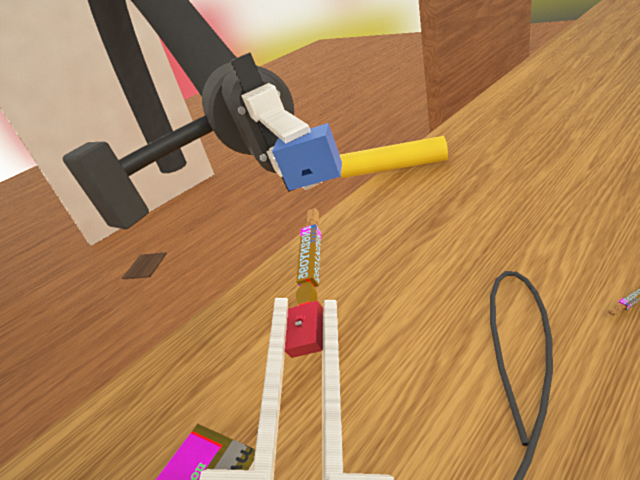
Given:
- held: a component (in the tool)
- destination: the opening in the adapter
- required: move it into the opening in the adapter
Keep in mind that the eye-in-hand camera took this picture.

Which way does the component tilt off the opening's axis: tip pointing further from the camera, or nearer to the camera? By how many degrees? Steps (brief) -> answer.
If it were straight, the component would be seen about 32° from end-on
It's seen about 41° from end-on
Its rear end leans 41 - 32 = 9° further from the camera, so its tip points nearer to the camera
Answer: nearer, 9°
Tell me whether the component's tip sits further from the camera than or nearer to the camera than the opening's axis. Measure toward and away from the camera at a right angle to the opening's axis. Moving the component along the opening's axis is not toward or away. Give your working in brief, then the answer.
Tip at (312, 210), opening at (306, 172)
Gap along the axis ≈ 28.4 mm
Pushed straight in, it lands at (319, 180)
Its miss has a component of 5.3 px further from the camera
Scale that way ≈ 1.8 px/mm
Offset = 5.3 / 1.8 = 2.9 mm
Answer: further
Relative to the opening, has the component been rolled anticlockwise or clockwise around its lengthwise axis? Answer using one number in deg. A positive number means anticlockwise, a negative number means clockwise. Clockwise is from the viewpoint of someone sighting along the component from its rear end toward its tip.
6
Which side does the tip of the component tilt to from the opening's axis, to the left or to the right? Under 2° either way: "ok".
left
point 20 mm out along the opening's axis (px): (300, 192)
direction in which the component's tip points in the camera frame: [0.03, -0.70, 0.72]
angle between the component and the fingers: 9°
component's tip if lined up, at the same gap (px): (298, 201)
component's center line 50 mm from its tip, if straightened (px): (296, 286)
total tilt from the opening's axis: 10°
